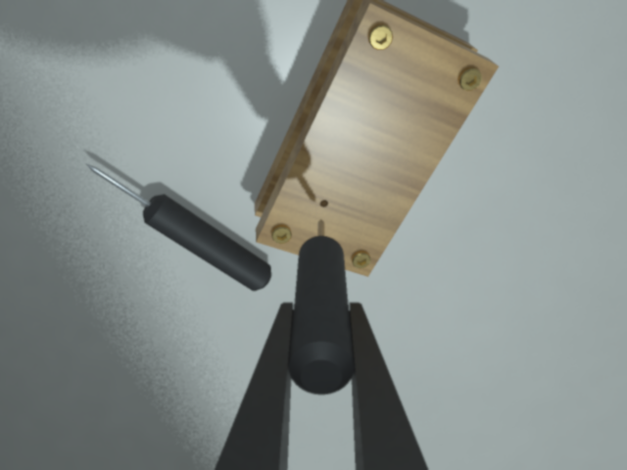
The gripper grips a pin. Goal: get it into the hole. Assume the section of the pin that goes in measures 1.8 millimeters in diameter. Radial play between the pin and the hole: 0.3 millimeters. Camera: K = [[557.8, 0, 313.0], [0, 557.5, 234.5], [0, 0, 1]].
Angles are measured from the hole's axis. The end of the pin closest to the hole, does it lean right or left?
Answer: It leans right.
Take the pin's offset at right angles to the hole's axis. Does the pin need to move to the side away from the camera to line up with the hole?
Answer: No
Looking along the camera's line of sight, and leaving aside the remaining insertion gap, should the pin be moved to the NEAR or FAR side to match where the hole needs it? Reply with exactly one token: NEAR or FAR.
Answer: NEAR
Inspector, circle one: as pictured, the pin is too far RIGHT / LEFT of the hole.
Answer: Left
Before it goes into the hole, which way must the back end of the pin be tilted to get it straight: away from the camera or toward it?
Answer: The back end must be tilted 11° away from the camera.
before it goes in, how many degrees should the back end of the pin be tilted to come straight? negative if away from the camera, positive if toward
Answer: -11°
